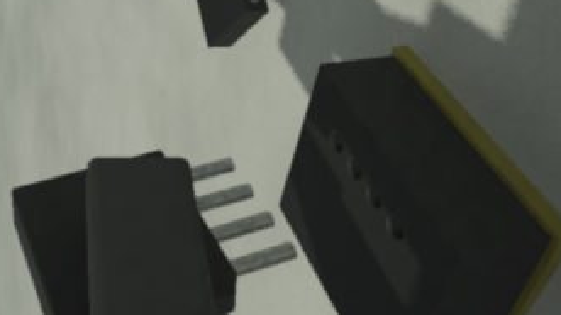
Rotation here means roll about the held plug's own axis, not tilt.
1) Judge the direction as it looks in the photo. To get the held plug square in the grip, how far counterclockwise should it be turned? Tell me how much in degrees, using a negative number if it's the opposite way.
-7.1

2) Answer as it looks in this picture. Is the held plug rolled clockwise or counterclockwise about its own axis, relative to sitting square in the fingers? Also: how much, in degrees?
counterclockwise, 7.1°

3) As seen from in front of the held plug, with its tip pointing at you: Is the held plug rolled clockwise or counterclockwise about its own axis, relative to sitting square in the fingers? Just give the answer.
clockwise
